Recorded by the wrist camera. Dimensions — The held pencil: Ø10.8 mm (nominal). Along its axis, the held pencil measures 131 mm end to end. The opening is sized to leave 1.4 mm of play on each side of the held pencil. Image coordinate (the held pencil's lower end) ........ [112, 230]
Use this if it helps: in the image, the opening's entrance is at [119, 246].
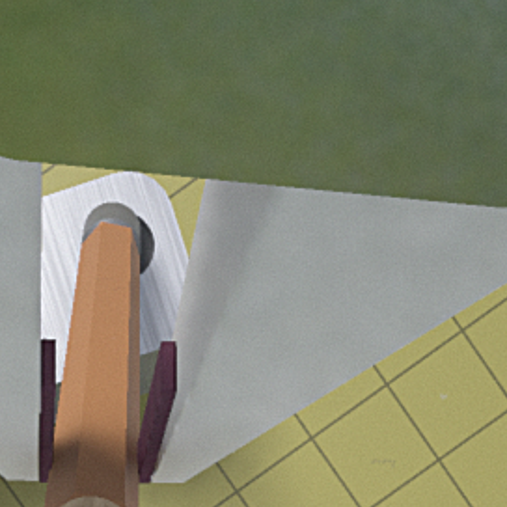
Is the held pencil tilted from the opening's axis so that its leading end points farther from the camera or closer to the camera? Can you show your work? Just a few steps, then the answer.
Leading end at [112, 230]
50 mm back along its center line: [105, 323]
If it were straight, that would be at [134, 107]
The difference has a component of 194.4 px closer to the camera
At about 6.81 px/mm, that's 194.4 / 6.81 = 28.5 mm
Its upper end leans asin(28.5 / 50) = 35° that way, so its leading end points farther from the camera
=> Farther

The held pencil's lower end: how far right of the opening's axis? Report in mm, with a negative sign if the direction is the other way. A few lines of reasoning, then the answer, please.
Leading end at [112, 230], opening at [119, 246]
Gap along the axis ≈ 6.4 mm
Pushed straight in, it lands at [110, 242]
Its miss has a component of 10.3 px left
Scale that way ≈ 5.15 px/mm
Offset = 10.3 / 5.15 = 2.0 mm
=> -2.0
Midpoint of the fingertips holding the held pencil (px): [94, 462]
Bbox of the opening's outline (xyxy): [84, 210, 154, 281]
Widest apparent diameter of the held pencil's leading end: 49 px
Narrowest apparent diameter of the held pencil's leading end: 46 px
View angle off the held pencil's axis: 15°
